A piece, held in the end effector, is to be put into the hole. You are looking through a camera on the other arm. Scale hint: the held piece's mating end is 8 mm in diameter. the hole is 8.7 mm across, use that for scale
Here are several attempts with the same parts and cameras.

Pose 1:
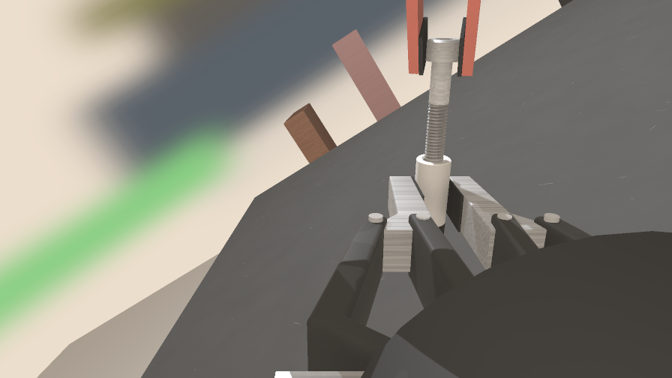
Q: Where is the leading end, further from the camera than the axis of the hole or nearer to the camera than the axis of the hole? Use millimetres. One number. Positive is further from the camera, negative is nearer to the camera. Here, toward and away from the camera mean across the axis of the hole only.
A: 0.0

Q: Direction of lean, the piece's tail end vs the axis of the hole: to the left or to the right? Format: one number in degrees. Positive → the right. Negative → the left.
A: 0

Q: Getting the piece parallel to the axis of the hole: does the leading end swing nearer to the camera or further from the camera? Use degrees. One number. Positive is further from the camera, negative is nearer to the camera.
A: 0
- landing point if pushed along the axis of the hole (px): (433, 158)

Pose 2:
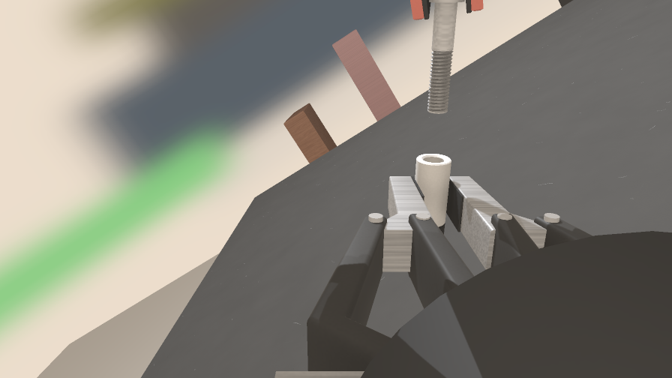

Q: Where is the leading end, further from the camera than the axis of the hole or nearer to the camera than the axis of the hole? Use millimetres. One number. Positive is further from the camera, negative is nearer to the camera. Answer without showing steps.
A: -3.7

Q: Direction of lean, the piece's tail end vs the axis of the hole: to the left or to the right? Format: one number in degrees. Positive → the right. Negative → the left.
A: 0

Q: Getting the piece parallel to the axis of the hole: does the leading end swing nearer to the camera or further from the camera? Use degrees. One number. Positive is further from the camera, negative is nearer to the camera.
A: -2
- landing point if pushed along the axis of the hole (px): (433, 161)

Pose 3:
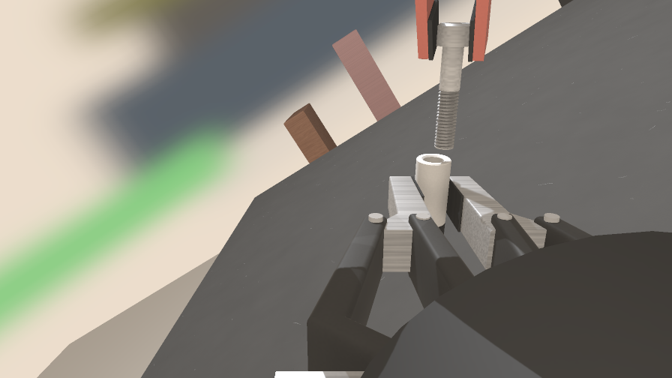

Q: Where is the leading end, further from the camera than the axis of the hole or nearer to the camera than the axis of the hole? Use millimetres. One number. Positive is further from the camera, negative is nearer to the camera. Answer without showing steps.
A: -1.6

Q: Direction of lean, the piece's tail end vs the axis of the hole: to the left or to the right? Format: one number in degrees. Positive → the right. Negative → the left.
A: 0

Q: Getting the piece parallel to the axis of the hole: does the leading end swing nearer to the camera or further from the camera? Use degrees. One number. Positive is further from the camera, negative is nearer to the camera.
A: 0
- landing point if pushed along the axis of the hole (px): (442, 160)

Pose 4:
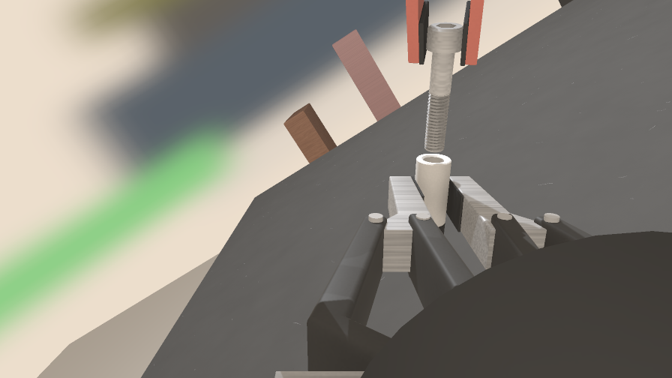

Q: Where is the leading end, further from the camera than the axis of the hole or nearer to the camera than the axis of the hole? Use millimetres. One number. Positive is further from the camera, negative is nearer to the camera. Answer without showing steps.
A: -4.6

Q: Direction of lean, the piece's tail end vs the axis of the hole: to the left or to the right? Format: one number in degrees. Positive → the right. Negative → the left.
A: 1

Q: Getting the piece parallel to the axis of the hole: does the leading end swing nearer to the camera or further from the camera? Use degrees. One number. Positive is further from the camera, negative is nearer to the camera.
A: -9
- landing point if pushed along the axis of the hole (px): (432, 162)

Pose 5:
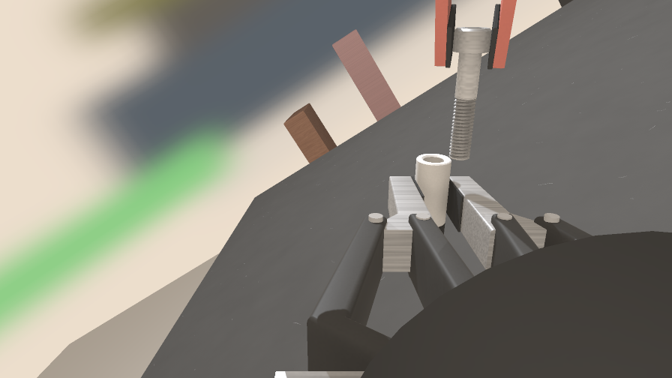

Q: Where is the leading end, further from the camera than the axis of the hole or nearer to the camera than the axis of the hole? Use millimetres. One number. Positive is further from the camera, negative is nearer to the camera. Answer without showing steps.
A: -9.4

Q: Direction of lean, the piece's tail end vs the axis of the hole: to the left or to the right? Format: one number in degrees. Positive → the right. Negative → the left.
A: 0

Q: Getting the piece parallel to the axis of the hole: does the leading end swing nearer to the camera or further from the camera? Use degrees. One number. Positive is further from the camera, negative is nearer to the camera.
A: 0
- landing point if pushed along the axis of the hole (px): (457, 168)

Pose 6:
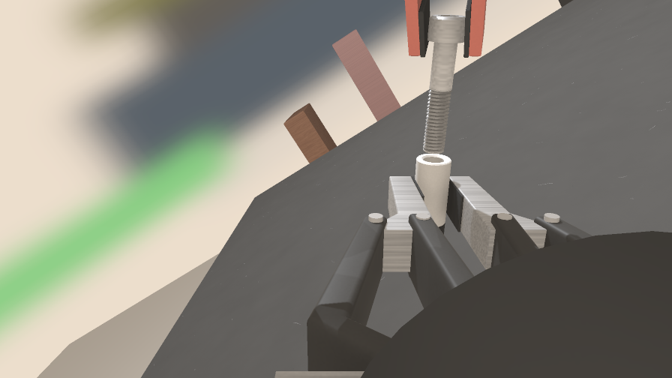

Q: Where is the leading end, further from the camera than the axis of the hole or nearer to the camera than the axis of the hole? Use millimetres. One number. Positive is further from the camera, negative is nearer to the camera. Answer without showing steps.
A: -16.3

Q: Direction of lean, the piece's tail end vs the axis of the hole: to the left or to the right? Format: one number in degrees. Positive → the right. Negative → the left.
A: 2

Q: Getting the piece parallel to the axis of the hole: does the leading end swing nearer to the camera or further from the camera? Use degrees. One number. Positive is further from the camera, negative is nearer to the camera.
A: -2
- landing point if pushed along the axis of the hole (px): (431, 172)
